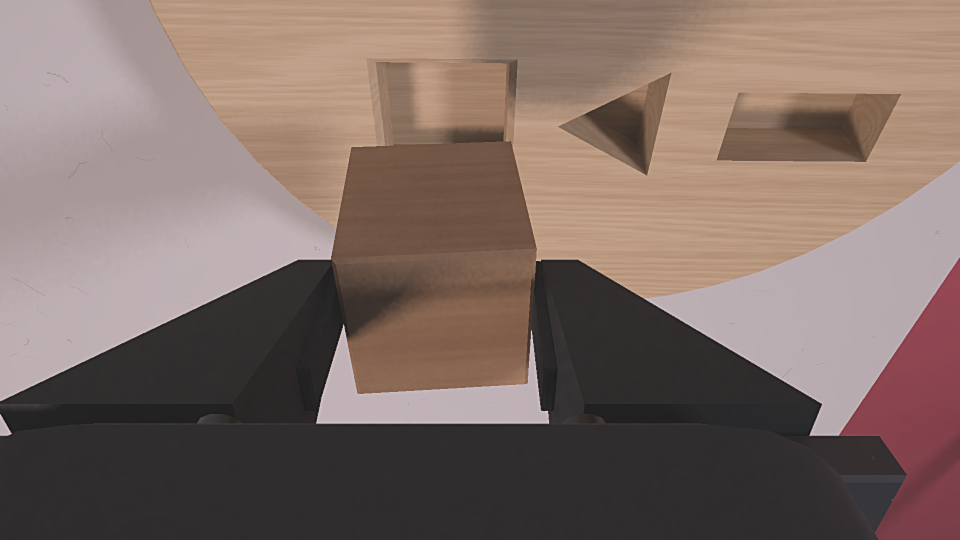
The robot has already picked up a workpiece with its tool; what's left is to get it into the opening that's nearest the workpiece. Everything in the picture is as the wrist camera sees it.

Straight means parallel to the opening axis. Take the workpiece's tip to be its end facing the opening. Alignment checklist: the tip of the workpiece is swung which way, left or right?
left
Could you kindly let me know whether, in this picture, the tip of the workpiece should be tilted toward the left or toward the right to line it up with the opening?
The tip should be tilted toward the right.
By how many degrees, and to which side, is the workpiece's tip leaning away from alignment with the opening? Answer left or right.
3.7 degrees, left
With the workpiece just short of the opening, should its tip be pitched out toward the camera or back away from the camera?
Out toward the camera
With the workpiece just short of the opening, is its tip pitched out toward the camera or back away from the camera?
Back away from the camera
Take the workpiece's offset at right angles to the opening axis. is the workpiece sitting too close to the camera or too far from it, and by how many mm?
too close to the camera, 4.6 mm
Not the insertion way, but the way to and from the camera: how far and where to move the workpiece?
4.6 mm farther from the camera
